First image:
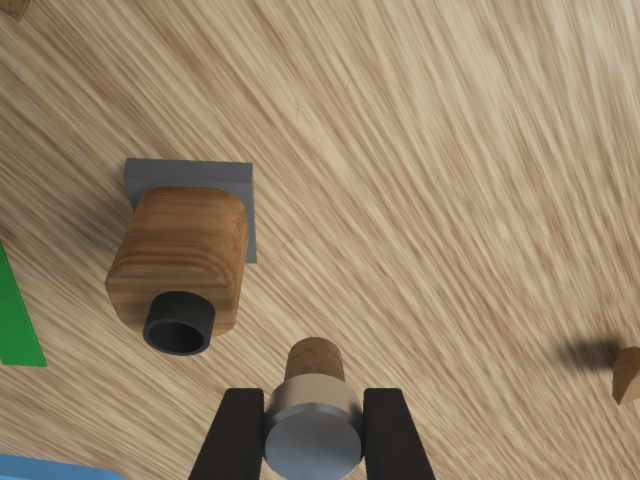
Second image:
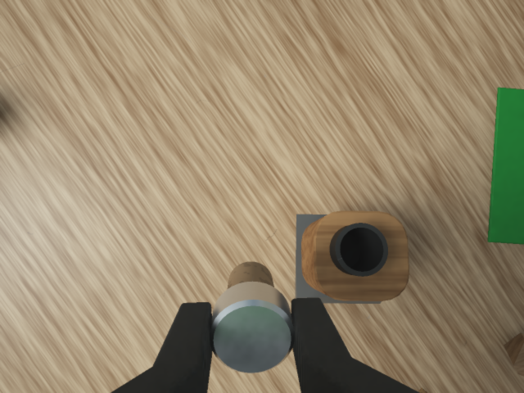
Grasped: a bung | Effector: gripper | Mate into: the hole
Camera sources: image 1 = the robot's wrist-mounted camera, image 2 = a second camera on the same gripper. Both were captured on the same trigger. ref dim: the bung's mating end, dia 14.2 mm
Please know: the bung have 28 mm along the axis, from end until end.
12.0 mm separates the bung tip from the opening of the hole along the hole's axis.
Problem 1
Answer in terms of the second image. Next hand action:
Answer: Swing the bung's rear end 24° toward the top of the picture, pivoting on its leading end. Shift the bung 37.7 mm to the right and 9.9 mm toward the top of the picture. Then guide it straight in.
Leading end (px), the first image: (314, 360)
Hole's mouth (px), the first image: (176, 338)
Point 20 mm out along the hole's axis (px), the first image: (158, 408)
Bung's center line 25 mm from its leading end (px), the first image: (313, 437)
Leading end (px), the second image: (250, 281)
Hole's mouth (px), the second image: (361, 249)
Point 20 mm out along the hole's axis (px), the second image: (382, 248)
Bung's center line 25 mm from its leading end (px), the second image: (252, 332)
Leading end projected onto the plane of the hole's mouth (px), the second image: (250, 279)
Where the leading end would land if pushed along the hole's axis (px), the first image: (315, 319)

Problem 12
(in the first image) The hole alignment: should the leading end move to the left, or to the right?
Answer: Left
